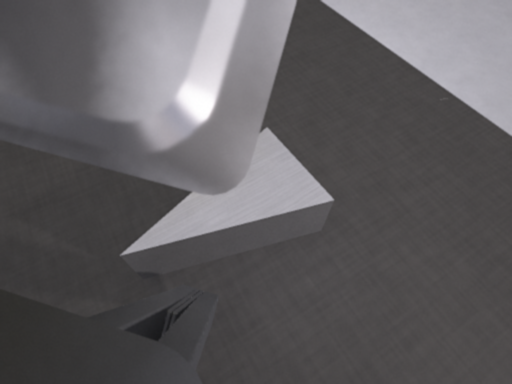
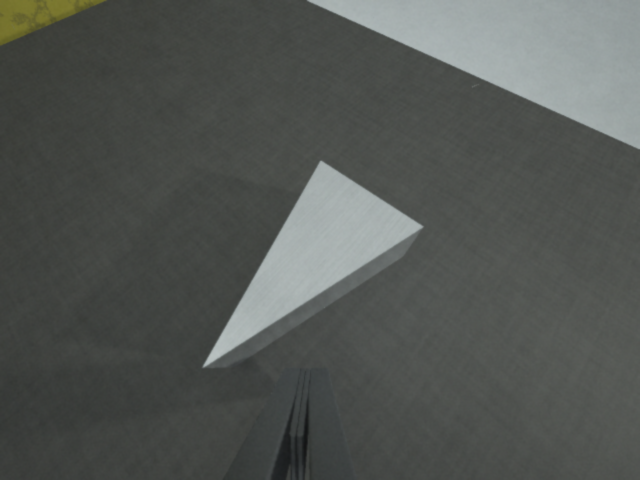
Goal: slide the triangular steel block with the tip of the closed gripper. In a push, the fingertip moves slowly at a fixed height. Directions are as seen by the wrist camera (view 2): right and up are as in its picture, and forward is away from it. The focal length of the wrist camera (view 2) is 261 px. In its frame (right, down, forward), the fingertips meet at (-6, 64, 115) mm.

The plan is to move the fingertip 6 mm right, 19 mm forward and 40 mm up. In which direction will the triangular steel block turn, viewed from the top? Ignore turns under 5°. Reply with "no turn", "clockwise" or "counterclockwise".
clockwise
